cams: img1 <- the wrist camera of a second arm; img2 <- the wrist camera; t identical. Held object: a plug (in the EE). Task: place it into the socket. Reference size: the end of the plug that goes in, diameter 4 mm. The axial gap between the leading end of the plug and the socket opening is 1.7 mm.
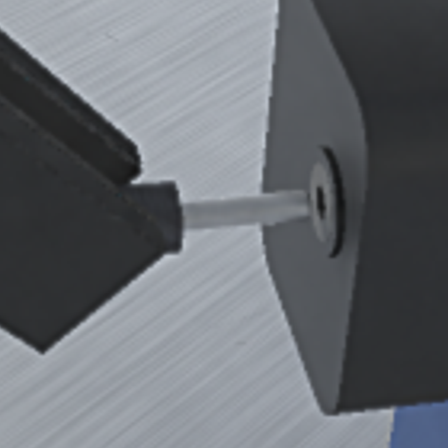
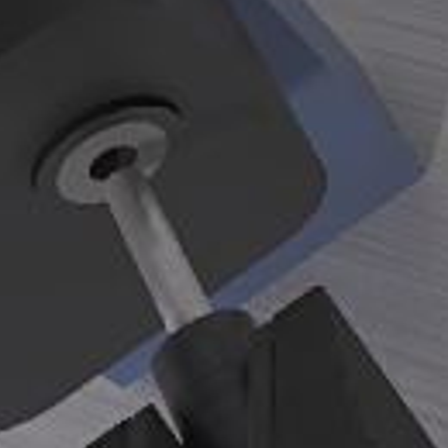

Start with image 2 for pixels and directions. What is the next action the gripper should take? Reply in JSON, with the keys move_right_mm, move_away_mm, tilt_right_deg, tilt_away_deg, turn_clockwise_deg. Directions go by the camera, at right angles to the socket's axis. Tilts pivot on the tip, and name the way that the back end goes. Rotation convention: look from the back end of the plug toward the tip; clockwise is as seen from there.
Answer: {"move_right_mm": -0.1, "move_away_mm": -0.1, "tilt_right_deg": 0, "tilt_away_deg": 0, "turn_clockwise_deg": 0}
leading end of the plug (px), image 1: (309, 204)
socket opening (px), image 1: (321, 202)
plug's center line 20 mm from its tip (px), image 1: (160, 218)
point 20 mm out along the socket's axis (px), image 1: (172, 214)
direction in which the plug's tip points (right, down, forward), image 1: [0.94, -0.08, 0.33]
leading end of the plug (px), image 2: (120, 177)
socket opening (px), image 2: (112, 163)
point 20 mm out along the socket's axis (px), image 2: (201, 350)
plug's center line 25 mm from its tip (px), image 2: (237, 419)
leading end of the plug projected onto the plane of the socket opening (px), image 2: (114, 162)
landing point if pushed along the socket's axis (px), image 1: (321, 203)
